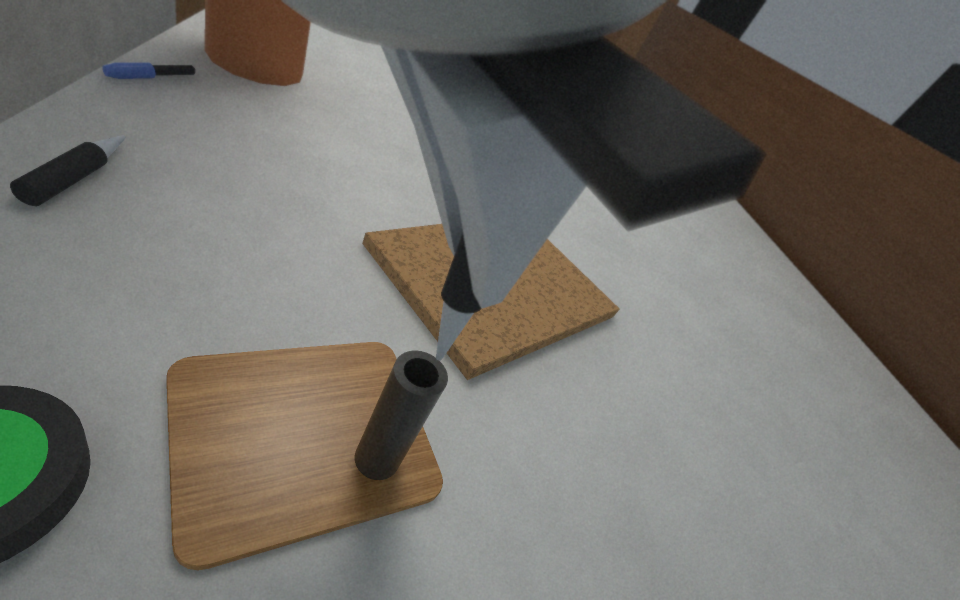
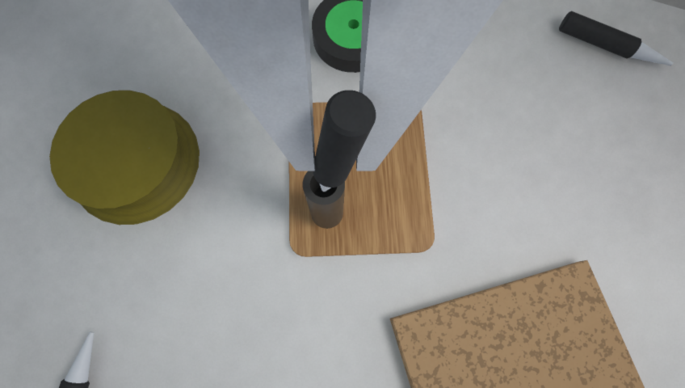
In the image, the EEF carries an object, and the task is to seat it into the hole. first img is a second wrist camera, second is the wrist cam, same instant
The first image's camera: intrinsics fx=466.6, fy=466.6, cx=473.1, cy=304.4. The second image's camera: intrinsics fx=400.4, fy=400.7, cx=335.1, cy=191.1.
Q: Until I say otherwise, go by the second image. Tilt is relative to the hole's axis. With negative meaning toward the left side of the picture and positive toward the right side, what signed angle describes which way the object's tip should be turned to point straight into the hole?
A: +7°

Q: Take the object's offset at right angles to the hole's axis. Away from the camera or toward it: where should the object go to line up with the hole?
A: Away from it

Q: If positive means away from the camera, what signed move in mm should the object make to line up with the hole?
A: +4.0 mm
